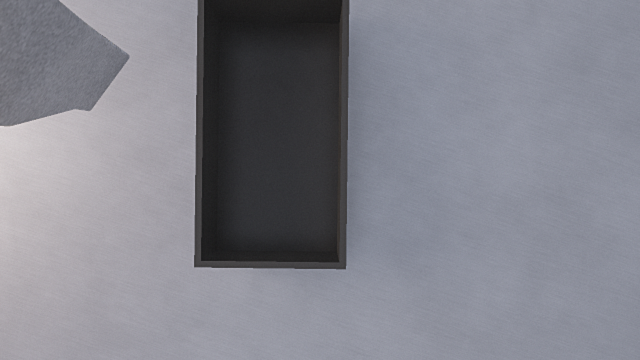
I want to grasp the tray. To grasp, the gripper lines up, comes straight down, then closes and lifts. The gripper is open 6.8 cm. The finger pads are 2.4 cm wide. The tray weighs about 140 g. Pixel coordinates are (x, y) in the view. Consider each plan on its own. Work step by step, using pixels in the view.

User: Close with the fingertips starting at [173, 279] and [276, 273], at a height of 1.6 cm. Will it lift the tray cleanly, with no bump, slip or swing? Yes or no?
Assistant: Way in: a finger hits the tray at [271, 264].
Answer: No

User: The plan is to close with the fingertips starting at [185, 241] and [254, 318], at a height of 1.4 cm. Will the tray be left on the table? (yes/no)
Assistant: Way in: clear.
The fingers overlap it by 4.5 cm from their tips.
They meet a corner or a slope.
That's too steep for friction to hold.
Answer: yes
